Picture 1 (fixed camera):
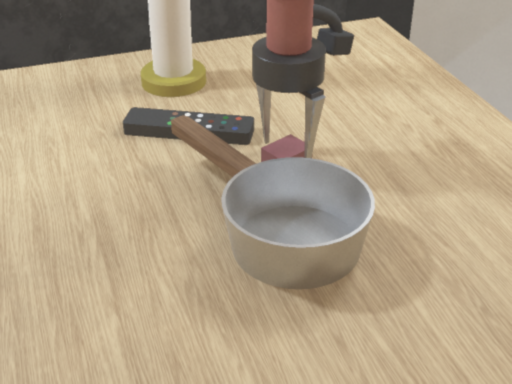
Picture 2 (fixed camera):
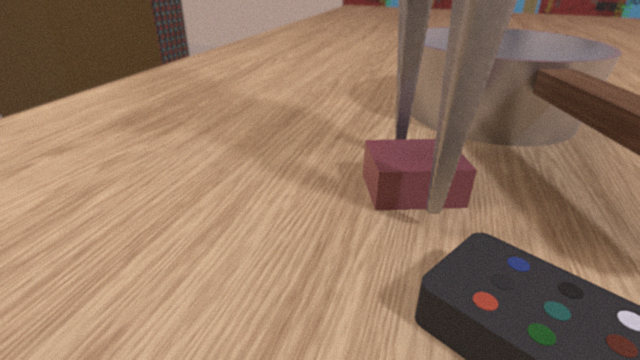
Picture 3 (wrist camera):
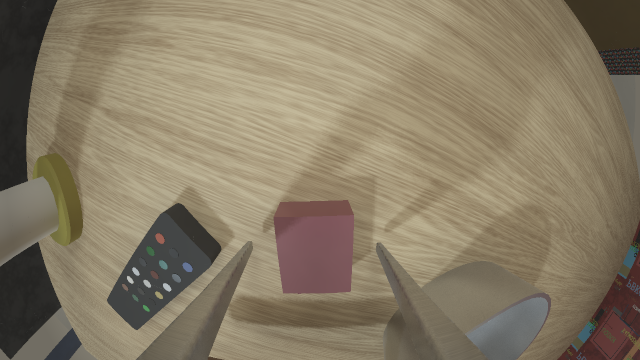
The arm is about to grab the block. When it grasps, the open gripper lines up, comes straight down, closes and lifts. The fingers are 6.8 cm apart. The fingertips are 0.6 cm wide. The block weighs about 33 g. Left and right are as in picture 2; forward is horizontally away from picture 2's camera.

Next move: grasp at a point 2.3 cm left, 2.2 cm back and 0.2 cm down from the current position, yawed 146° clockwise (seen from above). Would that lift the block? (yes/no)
no
